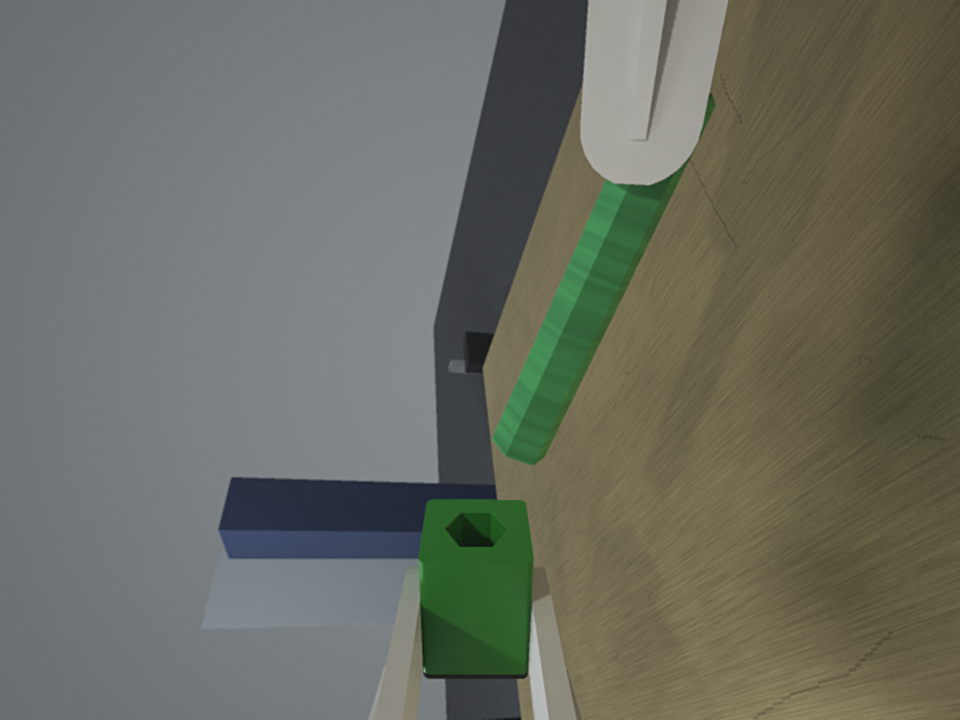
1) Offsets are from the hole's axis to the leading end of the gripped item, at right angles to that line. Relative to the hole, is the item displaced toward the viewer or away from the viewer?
Away from the viewer

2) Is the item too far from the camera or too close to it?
Too far from the camera, by 2.6 mm.

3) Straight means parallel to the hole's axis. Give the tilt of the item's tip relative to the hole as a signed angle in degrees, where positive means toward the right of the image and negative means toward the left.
-21°

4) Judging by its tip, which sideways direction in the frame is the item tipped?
Left

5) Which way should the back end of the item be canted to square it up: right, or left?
It should be canted left.

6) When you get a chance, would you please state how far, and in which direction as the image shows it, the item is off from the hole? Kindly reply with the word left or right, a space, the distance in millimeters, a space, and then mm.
right 10.5 mm

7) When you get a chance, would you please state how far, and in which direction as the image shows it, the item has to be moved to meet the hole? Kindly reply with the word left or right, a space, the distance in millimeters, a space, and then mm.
left 10.5 mm

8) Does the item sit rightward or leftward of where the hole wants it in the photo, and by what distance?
Rightward, 10.5 mm
